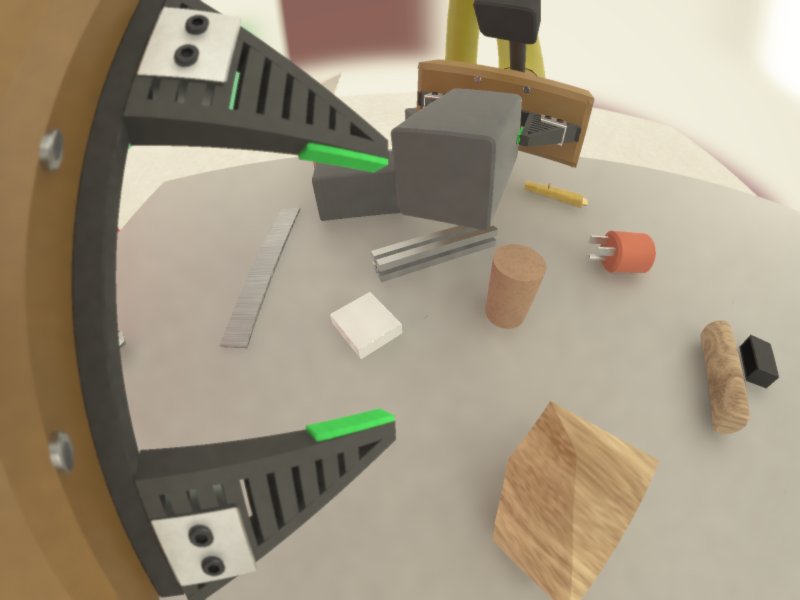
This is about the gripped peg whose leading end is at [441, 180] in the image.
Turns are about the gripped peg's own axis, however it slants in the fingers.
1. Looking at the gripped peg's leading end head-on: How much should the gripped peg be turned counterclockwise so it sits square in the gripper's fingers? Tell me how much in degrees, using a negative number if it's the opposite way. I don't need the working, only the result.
-5.6

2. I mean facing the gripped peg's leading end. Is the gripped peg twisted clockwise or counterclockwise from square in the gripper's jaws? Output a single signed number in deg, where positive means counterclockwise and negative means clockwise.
5.6

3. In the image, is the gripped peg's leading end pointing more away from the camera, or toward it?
Toward
